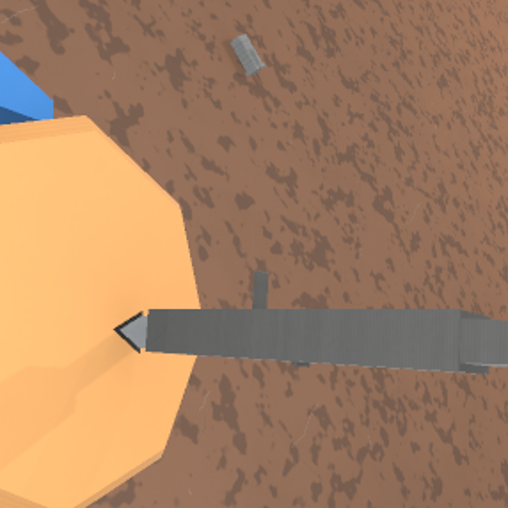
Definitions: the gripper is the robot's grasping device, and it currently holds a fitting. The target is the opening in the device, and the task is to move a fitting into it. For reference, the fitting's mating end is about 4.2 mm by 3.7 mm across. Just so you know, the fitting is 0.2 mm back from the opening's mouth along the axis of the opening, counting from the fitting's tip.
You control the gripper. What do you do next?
It's lined up and straight, so guide it straight in.
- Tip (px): [132, 331]
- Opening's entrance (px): [132, 331]
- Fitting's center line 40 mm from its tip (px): [434, 341]
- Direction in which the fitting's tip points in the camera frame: [-0.72, 0.02, 0.69]
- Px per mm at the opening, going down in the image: 7.6
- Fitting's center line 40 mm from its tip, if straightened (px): [434, 341]
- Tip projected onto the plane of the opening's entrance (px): [132, 331]
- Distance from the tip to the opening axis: 0.0 mm
